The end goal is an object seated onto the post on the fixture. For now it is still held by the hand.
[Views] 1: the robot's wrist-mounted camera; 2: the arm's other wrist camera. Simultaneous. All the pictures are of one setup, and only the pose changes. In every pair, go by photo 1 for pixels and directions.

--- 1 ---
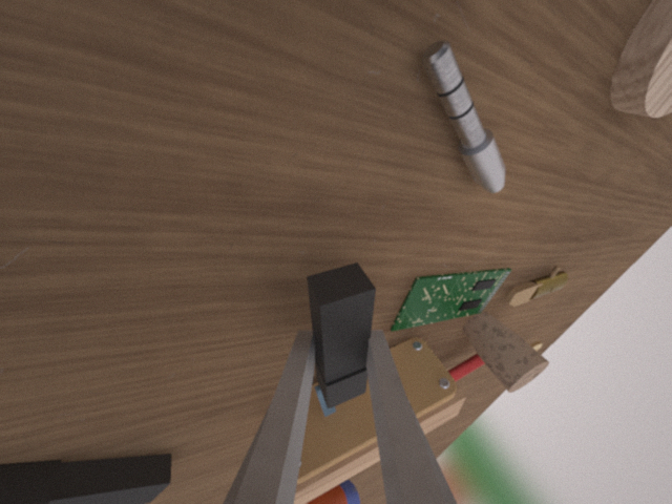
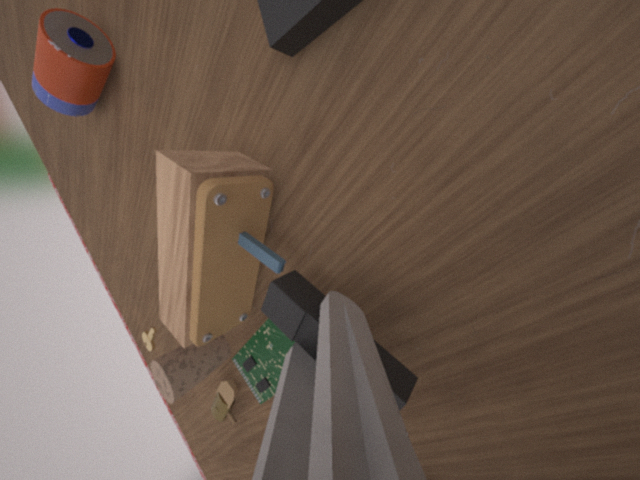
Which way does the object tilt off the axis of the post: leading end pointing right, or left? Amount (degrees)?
Left, 6°

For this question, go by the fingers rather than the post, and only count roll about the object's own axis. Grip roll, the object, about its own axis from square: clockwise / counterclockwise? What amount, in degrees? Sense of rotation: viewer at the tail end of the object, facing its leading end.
Counterclockwise, 23°

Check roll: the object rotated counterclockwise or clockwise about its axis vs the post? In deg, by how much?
Clockwise, 1°
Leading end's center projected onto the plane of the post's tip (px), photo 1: (341, 387)
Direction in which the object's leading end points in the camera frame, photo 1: [0.00, 0.79, 0.61]

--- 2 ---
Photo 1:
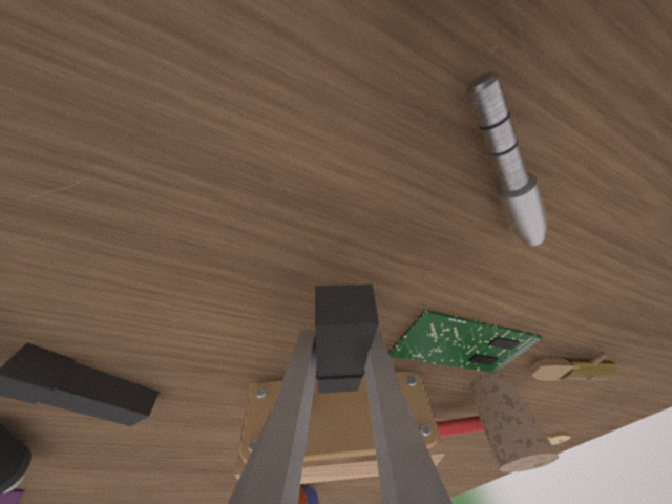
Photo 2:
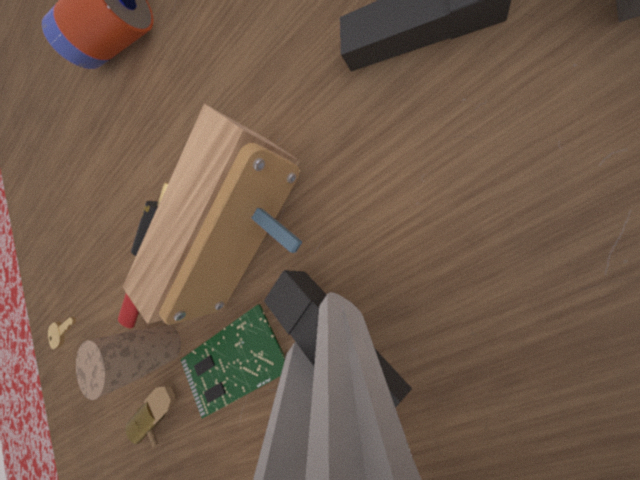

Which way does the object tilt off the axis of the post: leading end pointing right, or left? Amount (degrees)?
0°

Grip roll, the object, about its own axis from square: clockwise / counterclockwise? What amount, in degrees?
Counterclockwise, 4°

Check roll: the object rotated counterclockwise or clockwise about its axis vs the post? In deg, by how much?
Clockwise, 1°
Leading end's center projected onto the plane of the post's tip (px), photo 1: (337, 378)
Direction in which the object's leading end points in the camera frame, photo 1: [-0.05, 0.66, 0.75]

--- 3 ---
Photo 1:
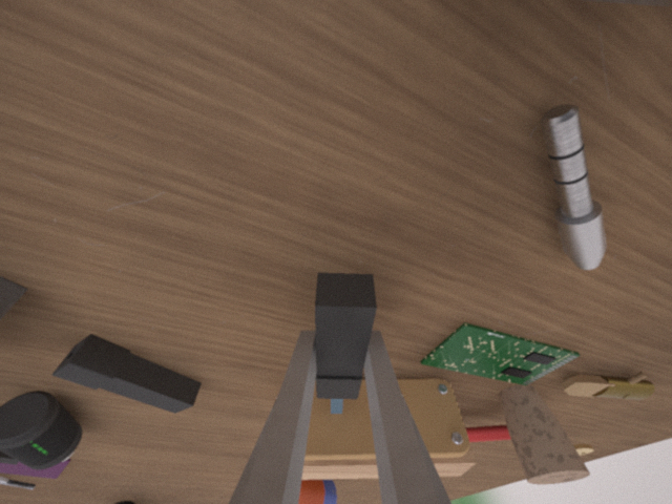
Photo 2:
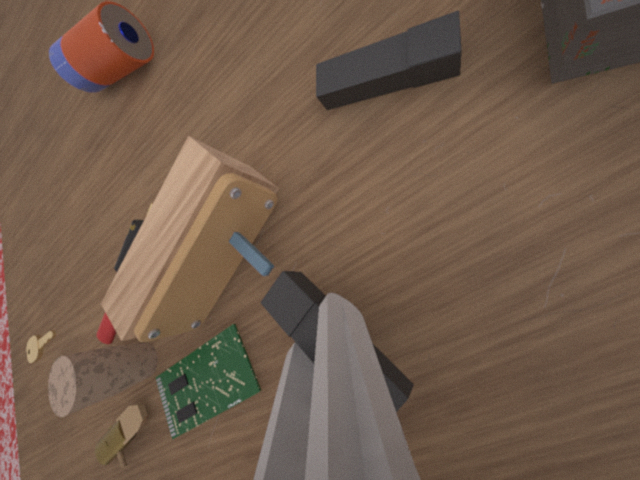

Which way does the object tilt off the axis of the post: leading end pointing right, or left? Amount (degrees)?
Left, 1°

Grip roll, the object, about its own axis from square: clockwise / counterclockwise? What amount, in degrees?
0°

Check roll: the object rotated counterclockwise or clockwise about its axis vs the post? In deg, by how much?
Clockwise, 1°
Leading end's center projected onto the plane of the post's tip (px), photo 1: (337, 390)
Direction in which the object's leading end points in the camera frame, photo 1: [-0.05, 0.75, 0.66]
